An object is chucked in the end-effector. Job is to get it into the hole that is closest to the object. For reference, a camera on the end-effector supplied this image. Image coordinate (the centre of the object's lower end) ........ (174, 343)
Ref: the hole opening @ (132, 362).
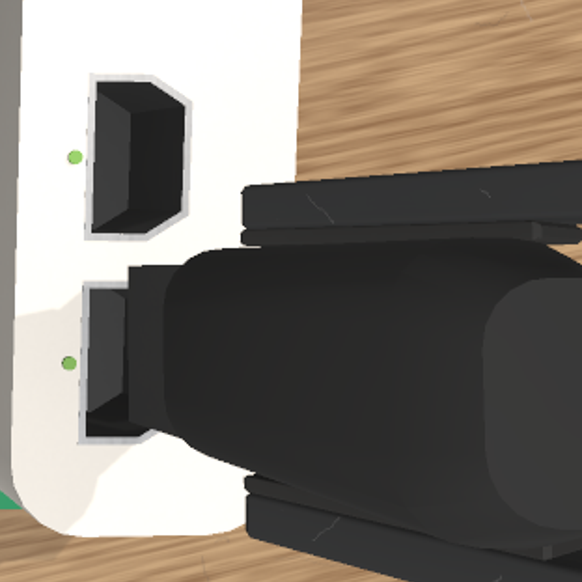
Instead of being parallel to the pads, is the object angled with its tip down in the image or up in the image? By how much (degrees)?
0°
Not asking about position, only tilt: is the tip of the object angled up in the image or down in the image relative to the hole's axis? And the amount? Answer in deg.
Down, 4°
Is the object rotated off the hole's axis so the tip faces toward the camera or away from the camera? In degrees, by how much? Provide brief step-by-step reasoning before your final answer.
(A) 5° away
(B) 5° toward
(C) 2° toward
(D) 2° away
If it were straight, the object would be seen about 35° from end-on
It's seen about 30° from end-on
Its tail end leans 35 - 30 = 5° toward the camera, so its tip points away from the camera
=> A
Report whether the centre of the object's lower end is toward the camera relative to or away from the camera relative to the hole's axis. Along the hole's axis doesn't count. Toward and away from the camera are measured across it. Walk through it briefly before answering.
Tip at (174, 343), hole at (132, 362)
Gap along the axis ≈ 5.7 mm
Pushed straight in, it lands at (149, 336)
Its miss has a component of 7.7 px away from the camera
Scale that way ≈ 6.65 px/mm
Offset = 7.7 / 6.65 = 1.2 mm
=> Away
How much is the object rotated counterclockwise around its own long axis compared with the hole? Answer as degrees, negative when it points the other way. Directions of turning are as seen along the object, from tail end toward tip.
-1
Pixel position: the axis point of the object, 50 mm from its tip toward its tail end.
(542, 398)
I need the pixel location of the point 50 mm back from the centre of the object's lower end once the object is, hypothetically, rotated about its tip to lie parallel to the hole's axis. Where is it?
(580, 462)
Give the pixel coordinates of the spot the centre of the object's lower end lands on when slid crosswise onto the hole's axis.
(156, 371)
